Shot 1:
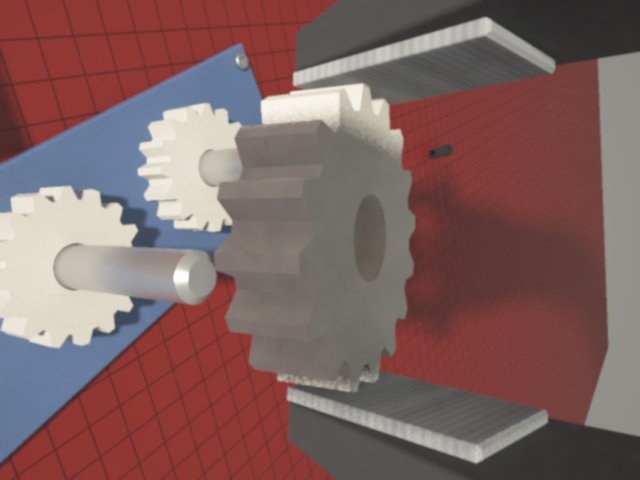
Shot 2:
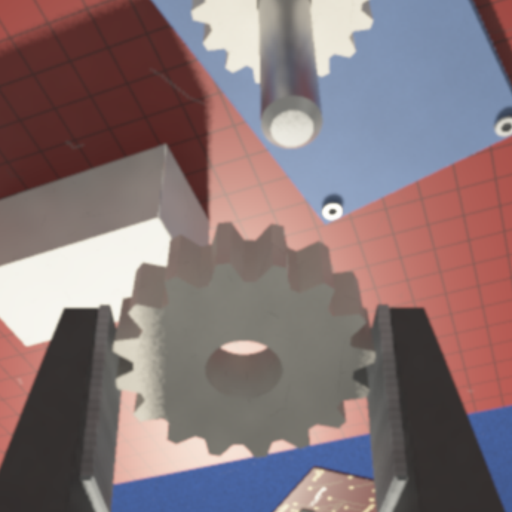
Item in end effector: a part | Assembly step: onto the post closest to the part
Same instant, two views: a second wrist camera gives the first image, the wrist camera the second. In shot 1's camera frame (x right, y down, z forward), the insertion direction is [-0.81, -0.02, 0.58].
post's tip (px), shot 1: [202, 277]
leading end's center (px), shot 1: [301, 236]
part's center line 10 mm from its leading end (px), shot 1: [361, 237]
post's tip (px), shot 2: [292, 128]
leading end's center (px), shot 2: [243, 326]
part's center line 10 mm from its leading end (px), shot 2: [243, 364]
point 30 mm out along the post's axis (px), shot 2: [299, 233]
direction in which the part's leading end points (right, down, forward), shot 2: [0.00, -0.65, 0.76]
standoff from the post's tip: 3.8 cm
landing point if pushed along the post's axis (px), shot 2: [243, 188]
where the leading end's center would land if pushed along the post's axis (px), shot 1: [146, 233]

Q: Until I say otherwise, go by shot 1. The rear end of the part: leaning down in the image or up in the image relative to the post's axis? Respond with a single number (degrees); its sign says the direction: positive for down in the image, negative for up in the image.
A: -1

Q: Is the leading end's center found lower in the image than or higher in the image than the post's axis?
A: higher

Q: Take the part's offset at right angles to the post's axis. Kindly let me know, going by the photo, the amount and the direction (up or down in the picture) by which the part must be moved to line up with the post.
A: Down, 8 mm

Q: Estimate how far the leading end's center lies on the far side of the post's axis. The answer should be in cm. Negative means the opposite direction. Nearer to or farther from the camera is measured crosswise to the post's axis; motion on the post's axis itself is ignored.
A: -1.5

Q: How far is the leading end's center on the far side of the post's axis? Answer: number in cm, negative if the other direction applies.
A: -1.5

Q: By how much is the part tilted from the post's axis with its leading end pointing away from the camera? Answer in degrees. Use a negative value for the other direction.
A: -9

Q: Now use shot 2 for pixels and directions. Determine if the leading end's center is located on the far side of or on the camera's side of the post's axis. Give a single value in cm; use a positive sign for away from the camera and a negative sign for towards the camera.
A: 1.4
